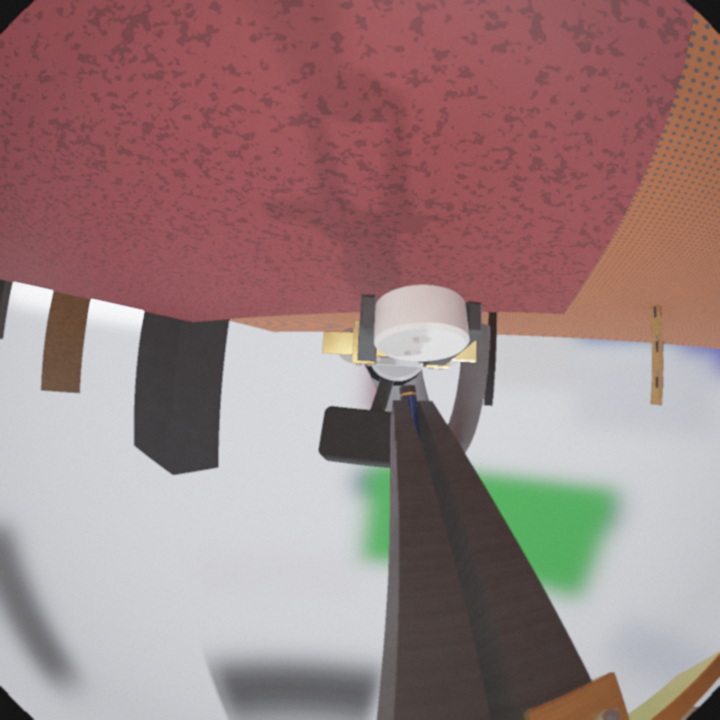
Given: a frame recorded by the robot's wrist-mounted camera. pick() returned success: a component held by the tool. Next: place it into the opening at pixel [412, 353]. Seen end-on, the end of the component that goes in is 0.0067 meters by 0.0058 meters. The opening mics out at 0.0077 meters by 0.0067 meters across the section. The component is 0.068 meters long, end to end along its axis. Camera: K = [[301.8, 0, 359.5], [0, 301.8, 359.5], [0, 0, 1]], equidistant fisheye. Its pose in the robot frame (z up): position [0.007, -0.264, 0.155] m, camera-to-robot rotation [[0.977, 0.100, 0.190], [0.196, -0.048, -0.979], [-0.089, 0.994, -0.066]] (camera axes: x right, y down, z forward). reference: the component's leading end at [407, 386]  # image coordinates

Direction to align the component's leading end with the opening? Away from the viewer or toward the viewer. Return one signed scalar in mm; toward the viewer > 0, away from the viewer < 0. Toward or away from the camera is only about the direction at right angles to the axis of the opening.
5

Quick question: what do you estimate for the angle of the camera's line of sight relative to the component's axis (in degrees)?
77°

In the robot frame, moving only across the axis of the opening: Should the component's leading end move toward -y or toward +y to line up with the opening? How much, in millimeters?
+y, 5 mm

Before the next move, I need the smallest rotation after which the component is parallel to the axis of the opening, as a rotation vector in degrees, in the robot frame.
[1, -6, 2]

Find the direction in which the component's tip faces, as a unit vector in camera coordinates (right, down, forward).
[-0.08, -0.94, 0.32]

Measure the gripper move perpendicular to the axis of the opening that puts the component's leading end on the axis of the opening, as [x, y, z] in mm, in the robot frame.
[0.6, 5.0, -1.4]

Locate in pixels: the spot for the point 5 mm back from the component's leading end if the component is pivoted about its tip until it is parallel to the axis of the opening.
[407, 398]

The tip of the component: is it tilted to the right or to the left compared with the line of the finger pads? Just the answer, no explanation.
left

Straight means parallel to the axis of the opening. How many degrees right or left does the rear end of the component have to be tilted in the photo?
7° left.

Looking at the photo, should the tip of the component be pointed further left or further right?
It should be pointed further right.

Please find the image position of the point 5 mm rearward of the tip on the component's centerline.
[408, 398]

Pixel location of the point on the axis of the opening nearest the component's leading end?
[413, 383]

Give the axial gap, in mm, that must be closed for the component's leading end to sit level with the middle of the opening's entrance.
12 mm

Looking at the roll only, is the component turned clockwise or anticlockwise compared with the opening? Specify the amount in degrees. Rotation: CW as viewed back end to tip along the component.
Hard to tell from this view: probably between 31° clockwise and 2° clockwise. I'd look again from closer, or from another side.
